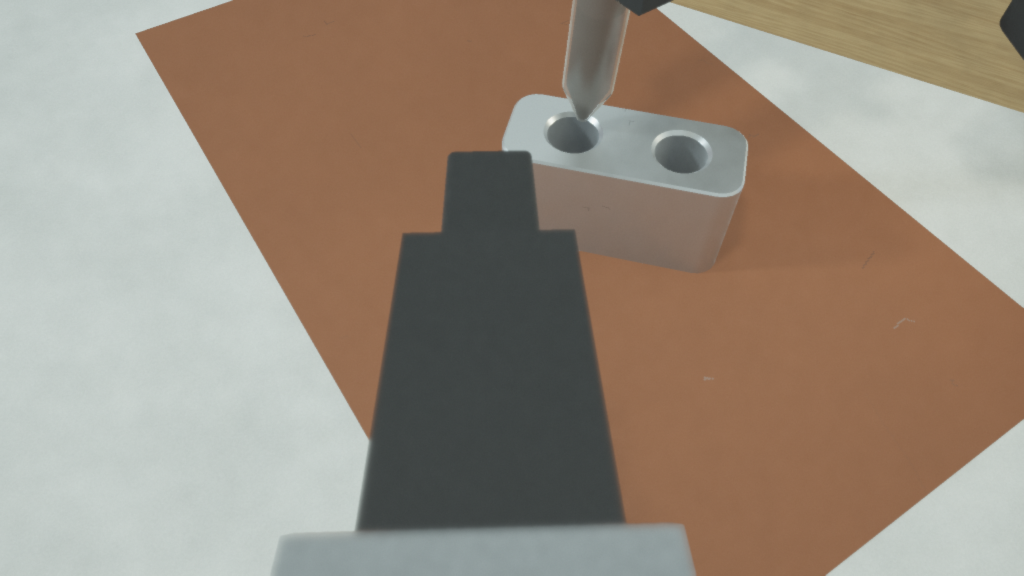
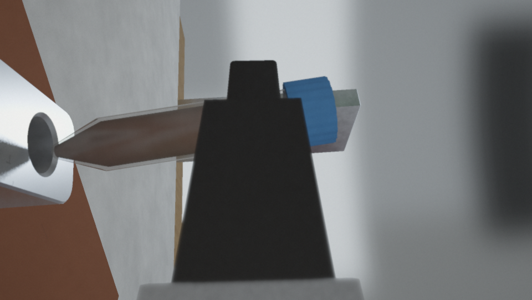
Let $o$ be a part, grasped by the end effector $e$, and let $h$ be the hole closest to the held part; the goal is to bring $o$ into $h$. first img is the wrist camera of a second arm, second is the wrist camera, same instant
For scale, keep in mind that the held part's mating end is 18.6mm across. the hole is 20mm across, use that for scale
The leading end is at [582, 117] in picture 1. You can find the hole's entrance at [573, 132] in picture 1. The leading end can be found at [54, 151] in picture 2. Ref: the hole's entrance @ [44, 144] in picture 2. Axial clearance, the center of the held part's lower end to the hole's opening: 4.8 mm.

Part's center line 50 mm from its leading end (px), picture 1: [600, 9]
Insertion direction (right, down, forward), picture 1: [-0.01, 0.57, 0.82]
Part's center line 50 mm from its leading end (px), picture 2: [199, 129]
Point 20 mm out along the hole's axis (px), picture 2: [102, 140]
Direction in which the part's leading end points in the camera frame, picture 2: [-0.99, 0.15, -0.02]
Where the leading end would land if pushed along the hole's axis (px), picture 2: [40, 152]
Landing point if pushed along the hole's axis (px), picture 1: [581, 126]
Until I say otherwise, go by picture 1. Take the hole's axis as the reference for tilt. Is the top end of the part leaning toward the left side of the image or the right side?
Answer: Right side
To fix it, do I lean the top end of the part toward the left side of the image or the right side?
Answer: Left side
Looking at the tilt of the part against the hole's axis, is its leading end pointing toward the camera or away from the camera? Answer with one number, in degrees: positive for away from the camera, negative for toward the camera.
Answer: +4.7
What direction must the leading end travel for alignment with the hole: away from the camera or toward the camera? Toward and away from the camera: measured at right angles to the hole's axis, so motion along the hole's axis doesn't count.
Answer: Toward
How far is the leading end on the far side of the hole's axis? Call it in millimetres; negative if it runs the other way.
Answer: +3.3
